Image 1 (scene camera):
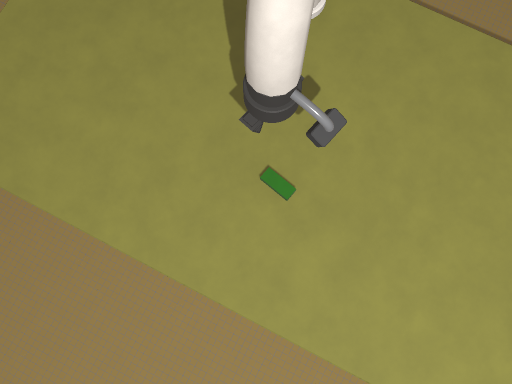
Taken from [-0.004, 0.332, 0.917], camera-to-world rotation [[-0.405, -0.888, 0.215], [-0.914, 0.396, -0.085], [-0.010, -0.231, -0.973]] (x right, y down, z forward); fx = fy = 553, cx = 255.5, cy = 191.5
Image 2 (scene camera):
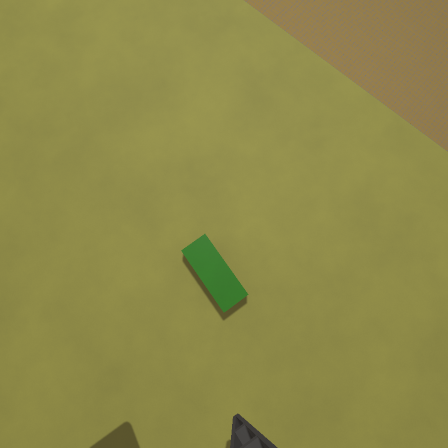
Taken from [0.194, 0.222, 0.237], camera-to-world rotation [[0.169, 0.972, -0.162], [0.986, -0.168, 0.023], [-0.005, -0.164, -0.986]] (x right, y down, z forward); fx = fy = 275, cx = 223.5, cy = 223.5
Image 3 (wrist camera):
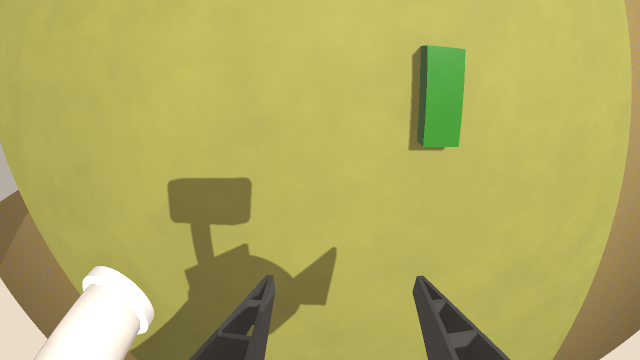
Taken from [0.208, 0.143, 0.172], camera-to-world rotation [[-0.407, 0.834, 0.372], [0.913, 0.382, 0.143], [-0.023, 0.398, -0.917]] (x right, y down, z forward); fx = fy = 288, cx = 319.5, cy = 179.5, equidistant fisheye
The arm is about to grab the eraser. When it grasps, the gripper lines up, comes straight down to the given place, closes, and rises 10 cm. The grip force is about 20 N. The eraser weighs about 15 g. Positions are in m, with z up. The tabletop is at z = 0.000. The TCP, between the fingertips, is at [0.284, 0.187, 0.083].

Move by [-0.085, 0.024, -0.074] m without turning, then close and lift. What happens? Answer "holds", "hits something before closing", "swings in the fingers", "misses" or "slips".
holds

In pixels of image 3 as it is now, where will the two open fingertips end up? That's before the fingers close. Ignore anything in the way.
[387, 98] and [480, 107]

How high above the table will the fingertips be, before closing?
0.009 m

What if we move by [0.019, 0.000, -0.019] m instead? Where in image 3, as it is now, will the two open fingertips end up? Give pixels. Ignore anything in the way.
[268, 281] and [385, 283]

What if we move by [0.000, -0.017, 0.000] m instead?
[237, 269] and [382, 274]

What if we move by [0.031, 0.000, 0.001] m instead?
[253, 323] and [377, 326]

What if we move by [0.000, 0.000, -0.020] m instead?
[280, 255] and [405, 256]

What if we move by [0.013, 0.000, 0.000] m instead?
[265, 301] and [398, 303]

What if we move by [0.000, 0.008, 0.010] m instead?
[288, 307] and [433, 305]

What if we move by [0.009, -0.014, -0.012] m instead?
[244, 267] and [373, 271]
